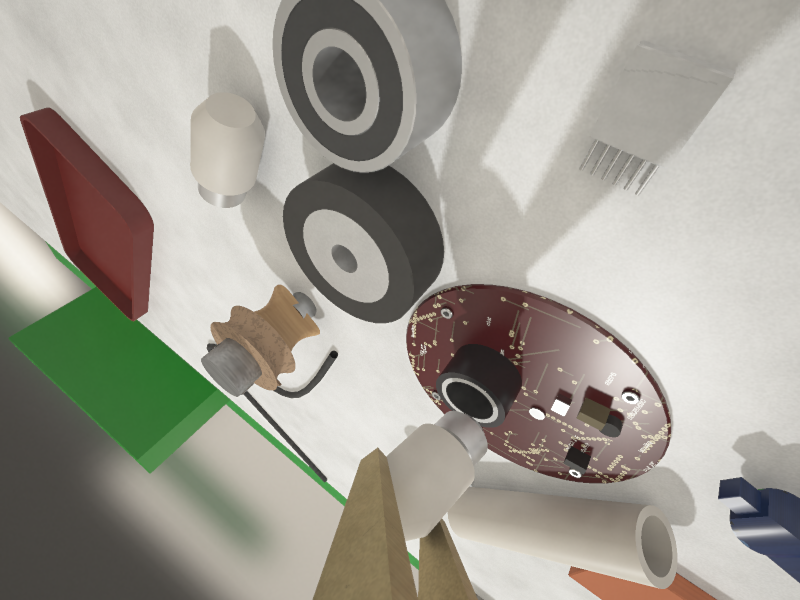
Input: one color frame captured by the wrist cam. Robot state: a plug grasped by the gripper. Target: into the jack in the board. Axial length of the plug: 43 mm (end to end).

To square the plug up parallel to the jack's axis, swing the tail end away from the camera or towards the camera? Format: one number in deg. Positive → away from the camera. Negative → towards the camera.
7
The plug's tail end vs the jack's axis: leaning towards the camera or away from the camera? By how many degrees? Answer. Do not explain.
towards, 7 deg
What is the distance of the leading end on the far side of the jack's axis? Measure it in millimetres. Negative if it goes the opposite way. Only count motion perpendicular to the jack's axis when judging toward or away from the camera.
2.6
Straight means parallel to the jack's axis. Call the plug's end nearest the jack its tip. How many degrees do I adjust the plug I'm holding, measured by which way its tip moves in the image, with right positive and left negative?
-11°
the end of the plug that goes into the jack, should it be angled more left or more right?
left
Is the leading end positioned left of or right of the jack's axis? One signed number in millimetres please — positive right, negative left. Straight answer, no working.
5.0
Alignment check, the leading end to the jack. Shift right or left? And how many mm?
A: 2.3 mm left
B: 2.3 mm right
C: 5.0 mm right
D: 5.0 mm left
D
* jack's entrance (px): [468, 400]
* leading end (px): [469, 429]
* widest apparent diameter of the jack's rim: 54 px
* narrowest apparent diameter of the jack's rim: 27 px
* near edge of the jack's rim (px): [476, 388]
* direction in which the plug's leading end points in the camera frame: [0.69, -0.40, 0.61]
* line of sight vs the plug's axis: 55 deg
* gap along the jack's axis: 7.8 mm
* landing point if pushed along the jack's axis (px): [479, 412]
